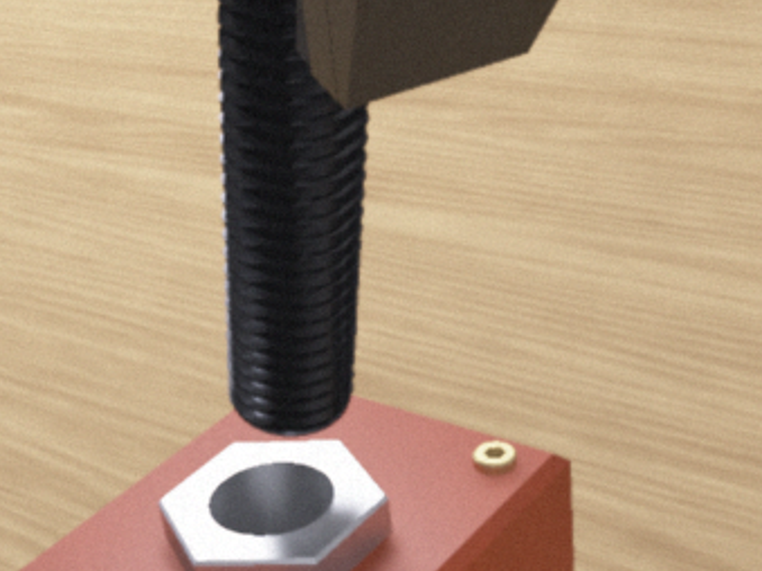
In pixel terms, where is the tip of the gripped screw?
x=290, y=393

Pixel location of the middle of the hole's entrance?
x=271, y=497

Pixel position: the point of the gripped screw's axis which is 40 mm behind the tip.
x=295, y=25

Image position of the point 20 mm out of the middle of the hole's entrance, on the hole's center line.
x=240, y=314

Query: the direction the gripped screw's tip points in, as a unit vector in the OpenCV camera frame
[-0.01, 0.68, 0.74]

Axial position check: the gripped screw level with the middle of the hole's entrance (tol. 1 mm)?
no

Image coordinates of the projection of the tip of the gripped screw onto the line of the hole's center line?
x=258, y=419

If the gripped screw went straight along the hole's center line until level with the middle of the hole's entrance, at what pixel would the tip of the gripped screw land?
x=302, y=470

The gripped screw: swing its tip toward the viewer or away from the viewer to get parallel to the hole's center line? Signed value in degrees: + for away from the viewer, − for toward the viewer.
-17

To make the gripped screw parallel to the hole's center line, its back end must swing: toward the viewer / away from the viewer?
away

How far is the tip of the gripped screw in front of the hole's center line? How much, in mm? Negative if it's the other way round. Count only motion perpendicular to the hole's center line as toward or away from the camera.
-4

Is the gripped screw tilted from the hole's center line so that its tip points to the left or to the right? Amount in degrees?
left, 6 degrees

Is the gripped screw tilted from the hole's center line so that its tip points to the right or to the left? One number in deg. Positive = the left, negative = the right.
6

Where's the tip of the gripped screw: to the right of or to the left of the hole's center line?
right

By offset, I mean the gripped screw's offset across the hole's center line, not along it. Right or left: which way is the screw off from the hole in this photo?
It's off to the right.

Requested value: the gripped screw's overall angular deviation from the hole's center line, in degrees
18 degrees
